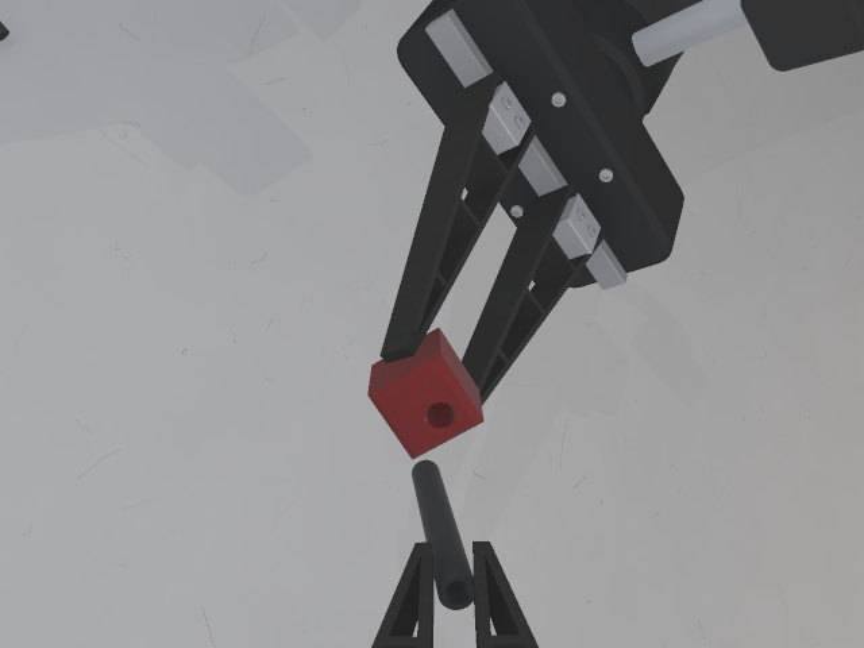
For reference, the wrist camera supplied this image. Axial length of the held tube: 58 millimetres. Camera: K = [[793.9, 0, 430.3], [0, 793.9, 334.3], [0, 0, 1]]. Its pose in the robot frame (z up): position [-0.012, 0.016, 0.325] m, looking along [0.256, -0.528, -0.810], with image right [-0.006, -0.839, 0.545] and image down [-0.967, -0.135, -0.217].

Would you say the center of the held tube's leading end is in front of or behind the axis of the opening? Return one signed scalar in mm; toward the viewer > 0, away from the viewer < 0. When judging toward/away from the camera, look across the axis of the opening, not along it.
-9.5
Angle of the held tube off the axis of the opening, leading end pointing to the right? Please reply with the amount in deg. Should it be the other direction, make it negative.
-5.6
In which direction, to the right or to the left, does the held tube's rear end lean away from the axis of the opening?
Right
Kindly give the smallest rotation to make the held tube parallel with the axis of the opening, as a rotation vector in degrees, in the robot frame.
[-4, -9, 2]
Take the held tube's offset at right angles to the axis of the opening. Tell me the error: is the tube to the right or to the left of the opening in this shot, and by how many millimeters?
To the left, 4.3 millimeters
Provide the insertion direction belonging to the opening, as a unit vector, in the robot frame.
[0.58, -0.44, -0.69]
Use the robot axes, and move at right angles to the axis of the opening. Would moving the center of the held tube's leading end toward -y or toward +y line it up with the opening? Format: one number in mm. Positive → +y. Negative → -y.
-0.4
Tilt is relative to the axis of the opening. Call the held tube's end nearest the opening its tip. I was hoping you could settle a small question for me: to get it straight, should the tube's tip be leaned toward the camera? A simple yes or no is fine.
Yes
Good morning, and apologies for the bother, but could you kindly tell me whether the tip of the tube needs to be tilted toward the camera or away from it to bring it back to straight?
Toward
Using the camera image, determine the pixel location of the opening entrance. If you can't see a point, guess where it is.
(440, 416)
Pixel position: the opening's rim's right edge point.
(454, 415)
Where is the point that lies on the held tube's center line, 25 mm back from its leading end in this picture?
(436, 515)
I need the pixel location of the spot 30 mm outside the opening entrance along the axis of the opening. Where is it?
(443, 476)
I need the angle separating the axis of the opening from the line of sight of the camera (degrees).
26.6
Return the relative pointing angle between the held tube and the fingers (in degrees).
11.3
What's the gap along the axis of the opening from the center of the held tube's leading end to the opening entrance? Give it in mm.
12.5 mm
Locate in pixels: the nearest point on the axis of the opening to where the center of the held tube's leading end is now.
(441, 439)
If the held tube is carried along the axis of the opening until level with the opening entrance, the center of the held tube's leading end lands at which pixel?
(425, 448)
